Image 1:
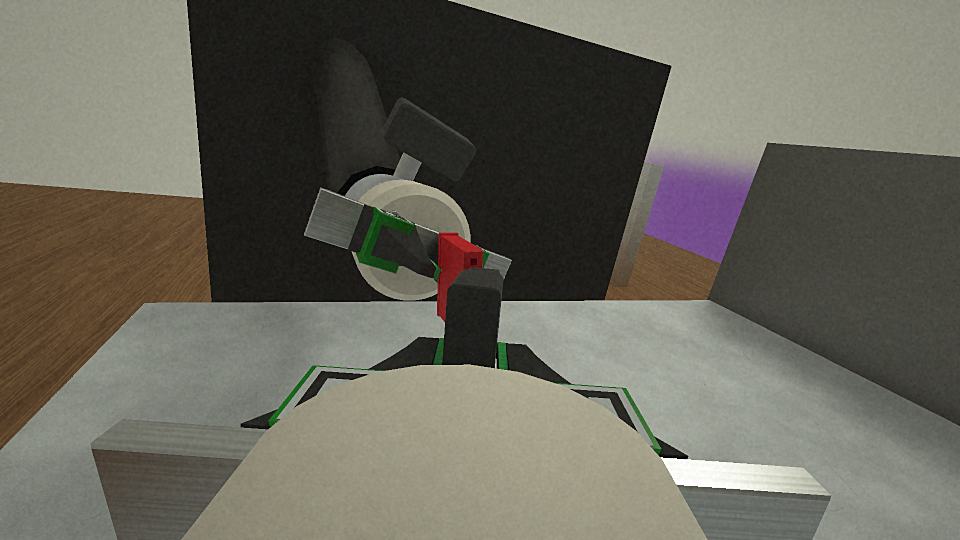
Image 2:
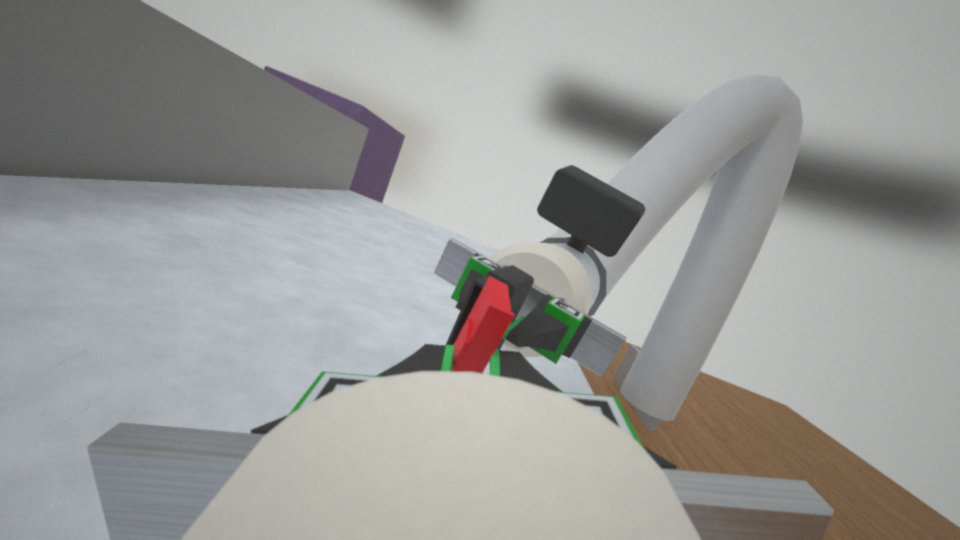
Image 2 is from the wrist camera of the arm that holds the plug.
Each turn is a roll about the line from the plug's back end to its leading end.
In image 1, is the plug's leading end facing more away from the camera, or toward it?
toward
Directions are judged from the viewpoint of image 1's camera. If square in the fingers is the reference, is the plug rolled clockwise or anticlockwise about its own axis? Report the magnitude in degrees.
21° anticlockwise
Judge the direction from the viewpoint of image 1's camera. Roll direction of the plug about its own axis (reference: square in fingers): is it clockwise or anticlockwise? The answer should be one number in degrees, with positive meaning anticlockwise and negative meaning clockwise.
21
